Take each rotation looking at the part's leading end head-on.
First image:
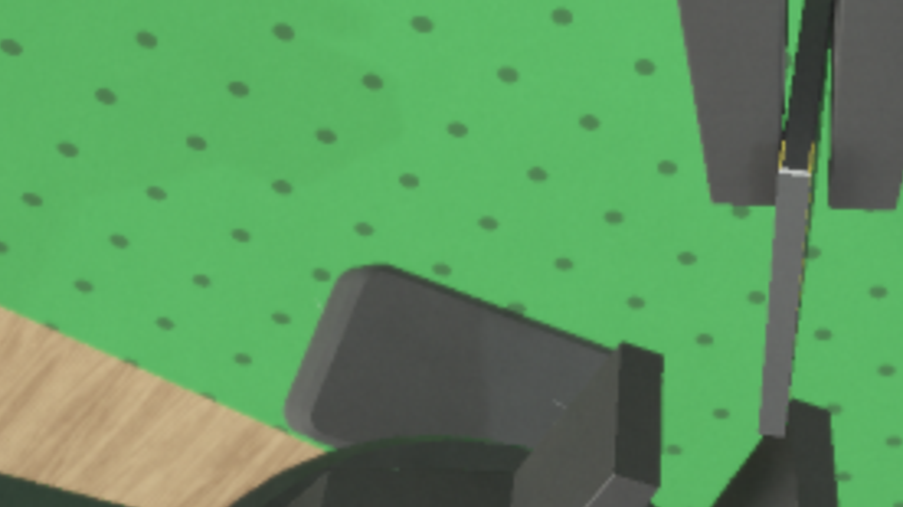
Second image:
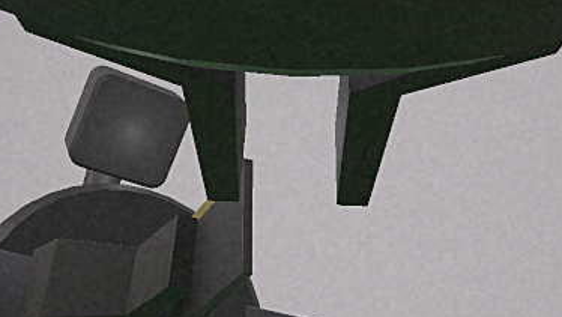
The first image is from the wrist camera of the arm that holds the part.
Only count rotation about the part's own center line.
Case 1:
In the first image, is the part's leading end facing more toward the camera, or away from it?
away
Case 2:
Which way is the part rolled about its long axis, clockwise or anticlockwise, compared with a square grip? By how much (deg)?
4.2 degrees anticlockwise
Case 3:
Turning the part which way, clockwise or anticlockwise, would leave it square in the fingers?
clockwise
